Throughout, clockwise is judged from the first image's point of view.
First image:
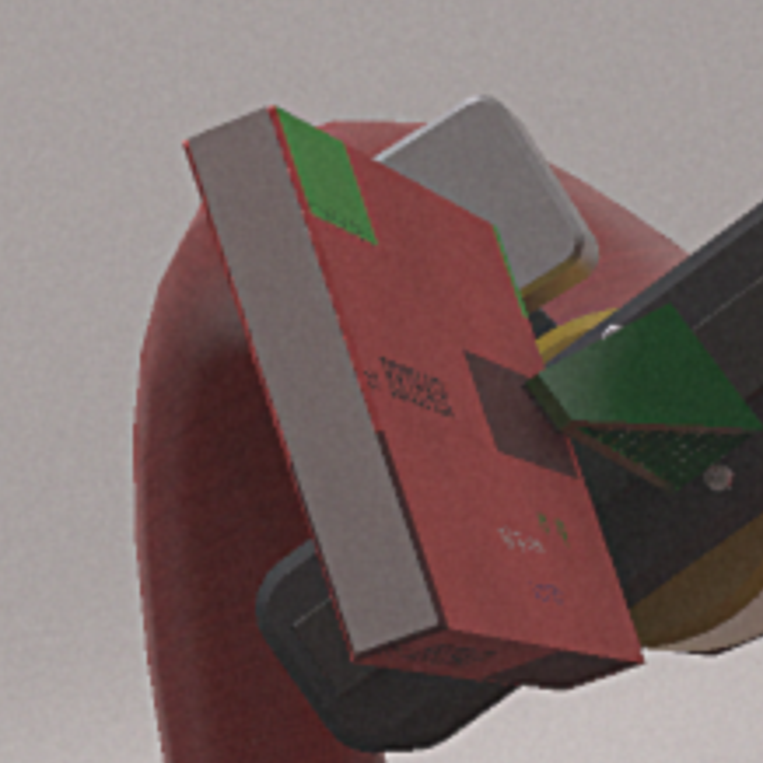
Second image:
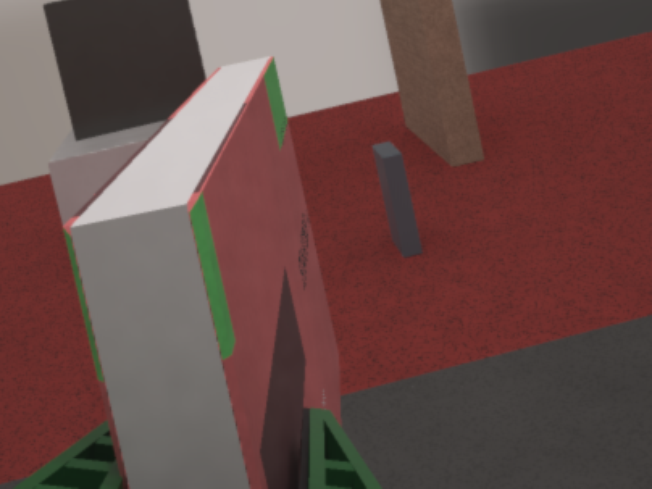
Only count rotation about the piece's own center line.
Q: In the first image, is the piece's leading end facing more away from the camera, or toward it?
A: toward

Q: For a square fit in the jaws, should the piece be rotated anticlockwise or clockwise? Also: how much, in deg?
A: anticlockwise, 17°
